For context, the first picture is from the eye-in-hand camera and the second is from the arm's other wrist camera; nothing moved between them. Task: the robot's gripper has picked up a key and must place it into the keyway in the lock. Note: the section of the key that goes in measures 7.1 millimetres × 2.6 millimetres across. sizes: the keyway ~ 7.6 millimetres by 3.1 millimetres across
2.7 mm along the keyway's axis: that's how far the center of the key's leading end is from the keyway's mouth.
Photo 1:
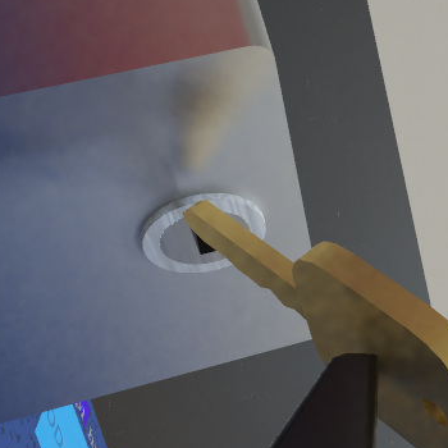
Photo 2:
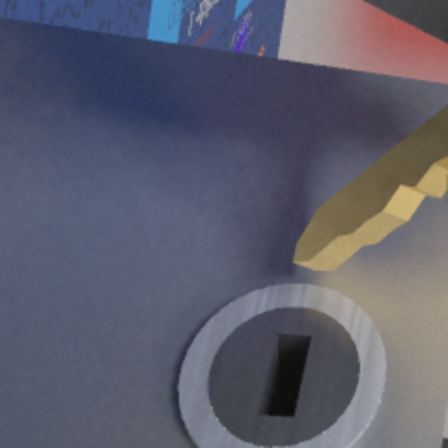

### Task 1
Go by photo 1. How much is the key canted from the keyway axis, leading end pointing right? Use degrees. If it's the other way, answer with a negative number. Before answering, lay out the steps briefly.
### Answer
Leading end at [191, 212]
30 mm back along its center line: [342, 324]
If it were straight, that would be at [234, 408]
The difference has a component of 121.6 px right
At about 8.44 px/mm, that's 121.6 / 8.44 = 14.4 mm
Its tail end leans asin(14.4 / 30) = 29° that way, so its leading end points left
Final answer: -29
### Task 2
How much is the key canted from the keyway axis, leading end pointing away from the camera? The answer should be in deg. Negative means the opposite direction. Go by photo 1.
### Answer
14
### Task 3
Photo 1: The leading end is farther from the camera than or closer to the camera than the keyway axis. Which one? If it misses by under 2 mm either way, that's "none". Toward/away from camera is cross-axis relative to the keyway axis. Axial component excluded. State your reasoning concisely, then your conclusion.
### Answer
Photo 1: leading end at [191, 212], keyway at [205, 238]
Photo 2: leading end at [307, 257], keyway at [285, 374]
Let g be the gap along the axis, d the offset away from photo 1's camera, and s the offset to the right in photo 1
s ≈ -1.1 mm
In photo 1 it looks -3.8 mm out along the axis: 0.82 g + 0.58 d = -3.8
In photo 2 it looks 10.6 mm out along the axis: 0.29 g - 0.91 d - 0.3 s = 10.6
Solving: g = 2.7 mm, d = -10.4 mm
Final answer: closer
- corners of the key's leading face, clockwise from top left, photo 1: [182, 212], [197, 202], [201, 212], [186, 223]
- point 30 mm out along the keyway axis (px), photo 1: [246, 420]
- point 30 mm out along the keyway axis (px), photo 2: [281, 248]
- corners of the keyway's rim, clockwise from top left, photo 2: [277, 333], [311, 336], [294, 417], [258, 415]
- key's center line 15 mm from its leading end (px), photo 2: [400, 184]
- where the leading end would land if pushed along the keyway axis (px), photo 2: [307, 268]
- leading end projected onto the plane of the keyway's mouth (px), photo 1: [188, 197]
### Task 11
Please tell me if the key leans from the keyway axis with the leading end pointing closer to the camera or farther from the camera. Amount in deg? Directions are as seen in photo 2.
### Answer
4° closer
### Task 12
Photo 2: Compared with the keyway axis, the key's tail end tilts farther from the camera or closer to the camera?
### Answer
farther
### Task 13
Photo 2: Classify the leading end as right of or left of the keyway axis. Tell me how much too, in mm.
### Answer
2.0 mm right
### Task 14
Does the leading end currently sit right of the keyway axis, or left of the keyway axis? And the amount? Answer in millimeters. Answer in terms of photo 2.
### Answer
2.0 mm right
